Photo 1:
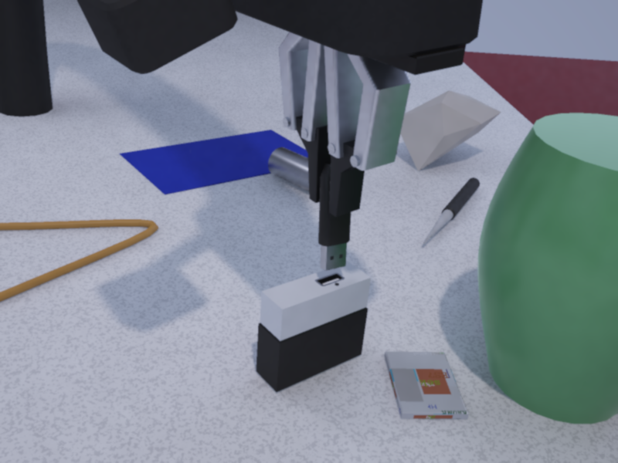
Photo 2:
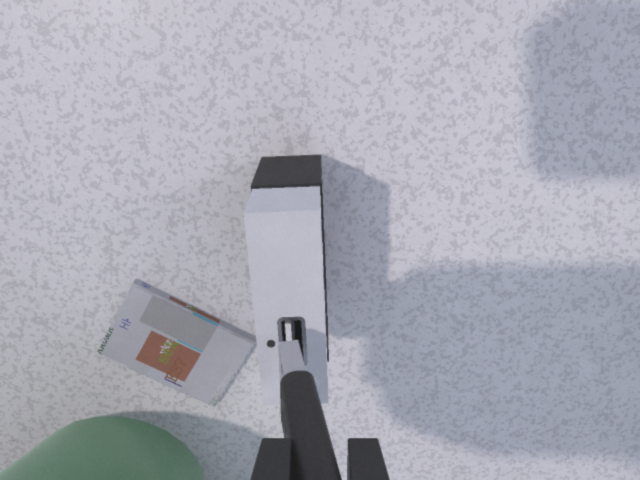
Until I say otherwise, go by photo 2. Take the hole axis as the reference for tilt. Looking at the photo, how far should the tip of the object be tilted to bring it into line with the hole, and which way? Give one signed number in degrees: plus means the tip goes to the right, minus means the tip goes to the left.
11°

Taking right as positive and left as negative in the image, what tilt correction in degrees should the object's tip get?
11°

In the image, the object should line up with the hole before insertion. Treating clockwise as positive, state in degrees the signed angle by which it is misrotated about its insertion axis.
+2°

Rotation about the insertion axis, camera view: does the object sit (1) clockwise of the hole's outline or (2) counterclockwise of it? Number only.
1

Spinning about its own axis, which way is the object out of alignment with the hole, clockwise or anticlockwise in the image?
It's out clockwise.

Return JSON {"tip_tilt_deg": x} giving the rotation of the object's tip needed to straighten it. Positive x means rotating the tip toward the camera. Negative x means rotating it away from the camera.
{"tip_tilt_deg": -3}
